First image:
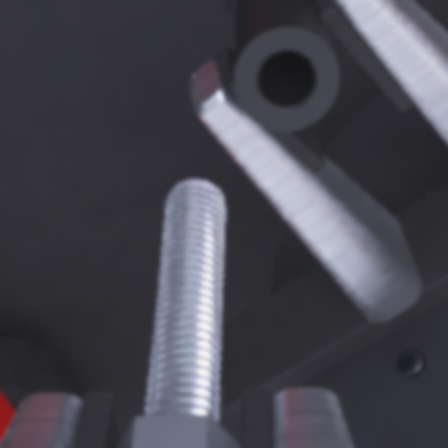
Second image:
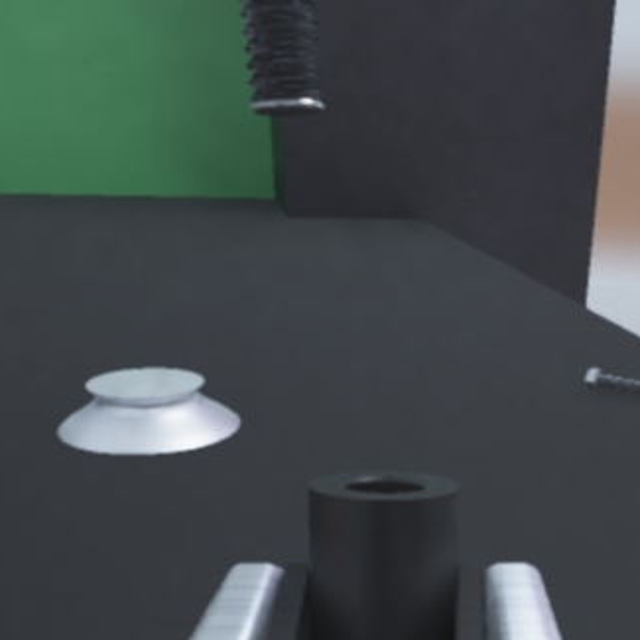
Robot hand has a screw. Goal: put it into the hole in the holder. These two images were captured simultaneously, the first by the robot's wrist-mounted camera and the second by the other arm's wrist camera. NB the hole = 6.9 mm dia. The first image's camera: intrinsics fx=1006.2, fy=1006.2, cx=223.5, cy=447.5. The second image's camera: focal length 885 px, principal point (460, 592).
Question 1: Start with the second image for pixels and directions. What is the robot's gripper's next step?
Tilt the screw's tail end 4 deg to the right and 4 deg away from the viewer, pivoting on its tip. Move the screw 7.5 mm to the right and 6.5 mm toward the viewer. Then slide it straight in.
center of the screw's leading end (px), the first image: (196, 203)
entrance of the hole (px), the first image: (286, 81)
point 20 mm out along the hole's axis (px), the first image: (291, 154)
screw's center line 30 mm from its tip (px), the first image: (181, 416)
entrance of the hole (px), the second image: (384, 484)
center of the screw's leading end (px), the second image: (288, 112)
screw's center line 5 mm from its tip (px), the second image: (281, 39)
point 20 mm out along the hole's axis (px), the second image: (385, 229)
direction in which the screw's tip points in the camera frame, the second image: [0.04, 0.92, 0.38]
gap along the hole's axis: 28.9 mm
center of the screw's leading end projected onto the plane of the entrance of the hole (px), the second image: (297, 470)
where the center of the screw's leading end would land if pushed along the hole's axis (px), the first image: (205, 88)
